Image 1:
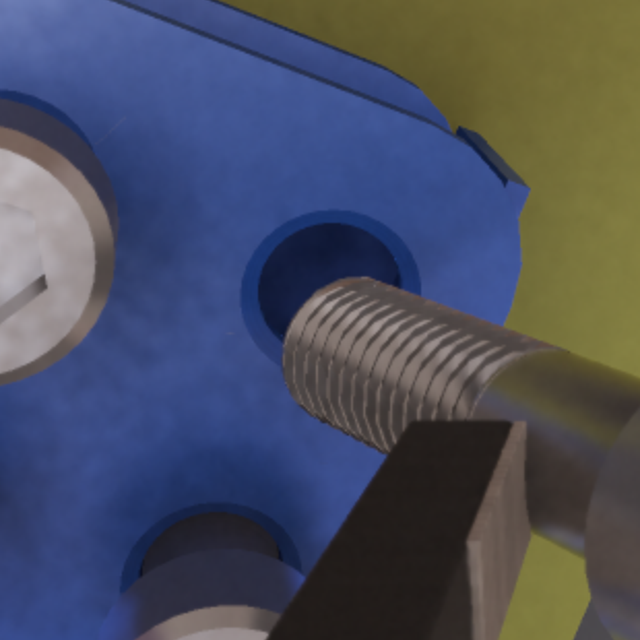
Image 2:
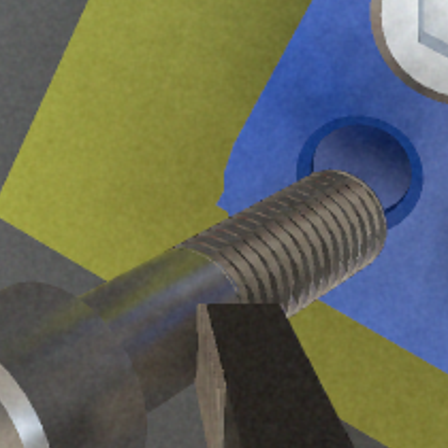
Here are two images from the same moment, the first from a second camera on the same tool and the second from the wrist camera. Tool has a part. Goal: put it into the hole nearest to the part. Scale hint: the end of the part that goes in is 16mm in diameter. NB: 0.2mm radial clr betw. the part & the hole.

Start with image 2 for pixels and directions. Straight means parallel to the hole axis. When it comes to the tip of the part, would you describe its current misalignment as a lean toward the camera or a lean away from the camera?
Toward
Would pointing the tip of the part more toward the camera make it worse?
Yes
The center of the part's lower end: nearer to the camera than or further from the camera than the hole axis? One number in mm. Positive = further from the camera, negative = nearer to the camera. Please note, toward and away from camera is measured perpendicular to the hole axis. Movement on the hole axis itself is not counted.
-0.1
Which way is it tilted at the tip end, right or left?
right
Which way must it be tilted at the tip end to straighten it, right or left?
left
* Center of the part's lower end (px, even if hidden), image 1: (349, 350)
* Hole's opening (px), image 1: (332, 295)
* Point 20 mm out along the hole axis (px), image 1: (349, 345)
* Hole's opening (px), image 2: (358, 176)
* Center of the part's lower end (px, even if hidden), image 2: (340, 218)
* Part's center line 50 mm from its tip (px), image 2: (128, 345)
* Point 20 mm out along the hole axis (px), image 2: (341, 215)
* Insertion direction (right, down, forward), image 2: [0.33, -0.29, 0.90]
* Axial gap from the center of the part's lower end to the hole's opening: 21.5 mm
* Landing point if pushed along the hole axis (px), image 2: (359, 175)
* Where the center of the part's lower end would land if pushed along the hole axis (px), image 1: (331, 295)
